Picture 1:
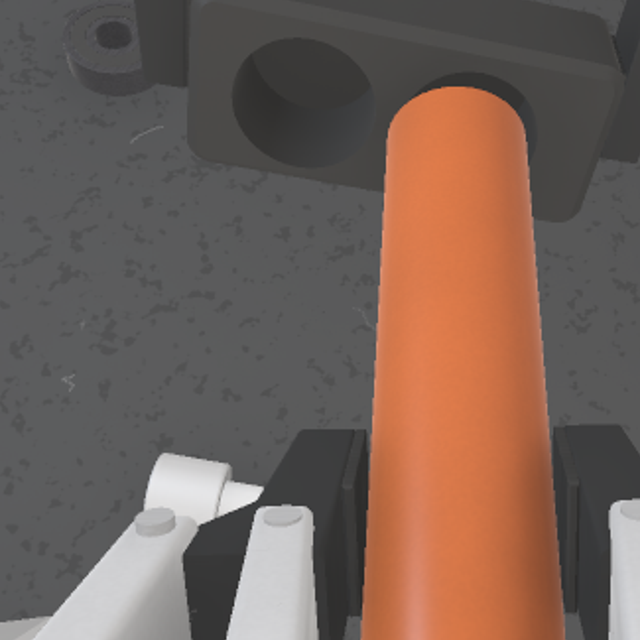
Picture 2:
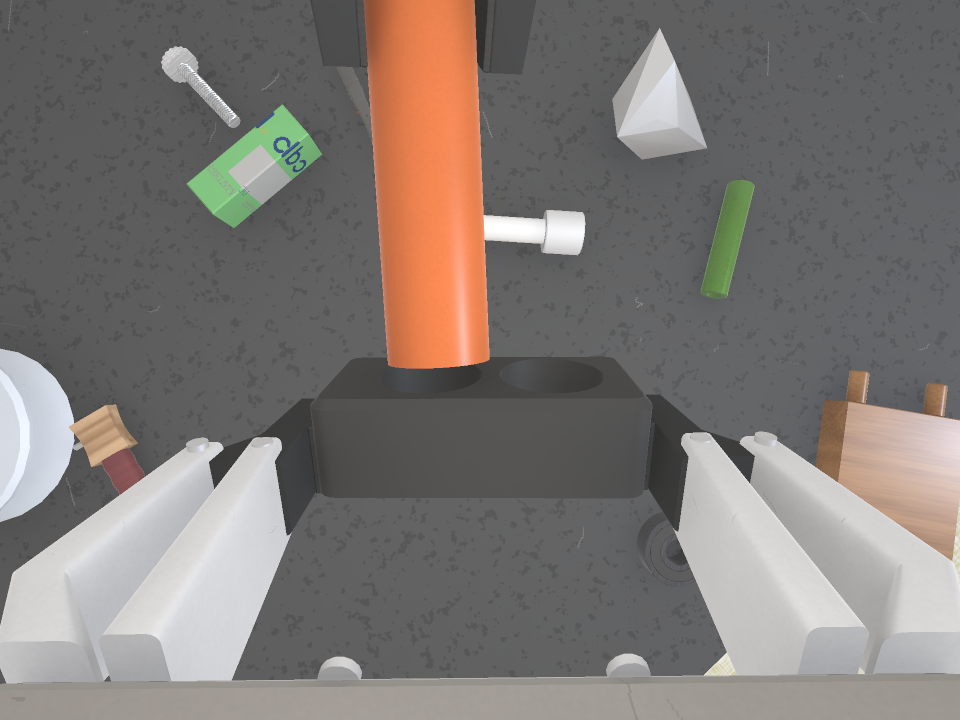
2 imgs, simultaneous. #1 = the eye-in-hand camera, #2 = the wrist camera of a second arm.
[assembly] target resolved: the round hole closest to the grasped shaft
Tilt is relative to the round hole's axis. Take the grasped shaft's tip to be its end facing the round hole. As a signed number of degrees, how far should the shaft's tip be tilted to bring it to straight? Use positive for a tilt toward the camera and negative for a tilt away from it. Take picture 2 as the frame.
-10°
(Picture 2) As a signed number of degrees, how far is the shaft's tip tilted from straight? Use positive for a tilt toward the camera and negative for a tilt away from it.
+10°
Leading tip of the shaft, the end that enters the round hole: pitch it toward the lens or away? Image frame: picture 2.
Away
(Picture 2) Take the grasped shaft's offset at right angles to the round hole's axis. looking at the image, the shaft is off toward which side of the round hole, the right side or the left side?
the right side
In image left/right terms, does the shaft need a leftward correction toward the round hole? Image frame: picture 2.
Yes
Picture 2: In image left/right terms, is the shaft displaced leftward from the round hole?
No
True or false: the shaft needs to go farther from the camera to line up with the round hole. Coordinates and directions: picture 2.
True
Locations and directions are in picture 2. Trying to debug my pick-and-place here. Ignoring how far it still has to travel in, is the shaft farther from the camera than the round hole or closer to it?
Closer
